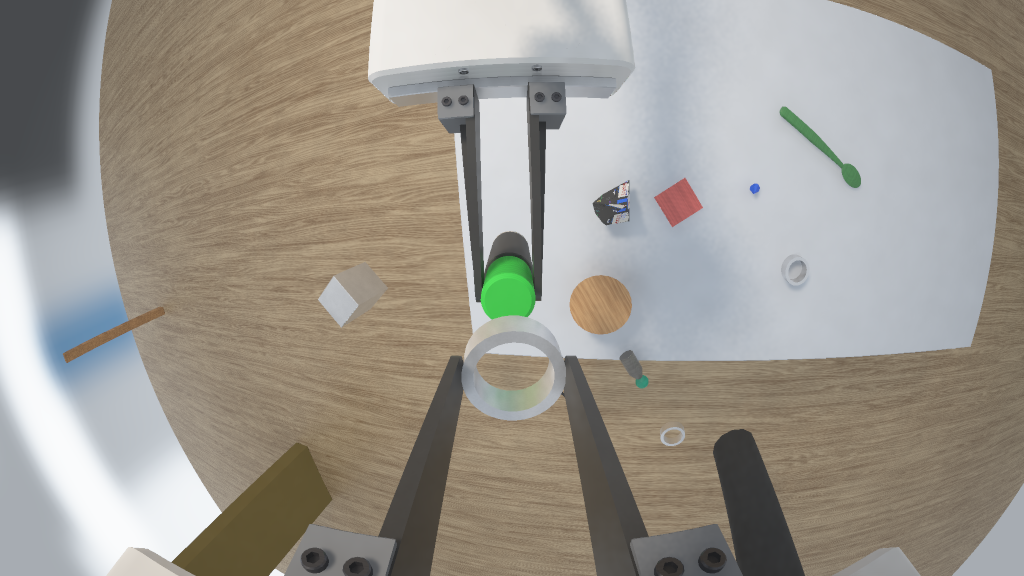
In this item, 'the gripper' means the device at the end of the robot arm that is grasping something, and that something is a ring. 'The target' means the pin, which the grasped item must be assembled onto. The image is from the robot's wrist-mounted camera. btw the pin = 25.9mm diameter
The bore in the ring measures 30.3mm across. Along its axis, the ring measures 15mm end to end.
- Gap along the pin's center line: 29 mm
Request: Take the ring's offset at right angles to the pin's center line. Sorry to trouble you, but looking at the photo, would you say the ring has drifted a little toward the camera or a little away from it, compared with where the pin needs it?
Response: away
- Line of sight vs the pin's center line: 19°
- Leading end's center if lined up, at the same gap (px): [507, 325]
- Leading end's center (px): [512, 359]
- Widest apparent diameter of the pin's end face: 47 px
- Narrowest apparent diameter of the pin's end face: 44 px
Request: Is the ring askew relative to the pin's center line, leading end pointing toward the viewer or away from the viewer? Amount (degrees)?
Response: 0°
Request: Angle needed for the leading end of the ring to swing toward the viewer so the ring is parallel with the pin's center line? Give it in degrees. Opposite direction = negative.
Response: 0
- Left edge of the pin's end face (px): [484, 300]
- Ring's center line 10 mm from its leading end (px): [513, 372]
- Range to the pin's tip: 17.4 cm
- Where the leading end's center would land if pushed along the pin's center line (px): [512, 331]
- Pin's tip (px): [508, 300]
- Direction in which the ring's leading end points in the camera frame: [-0.04, -0.30, 0.95]
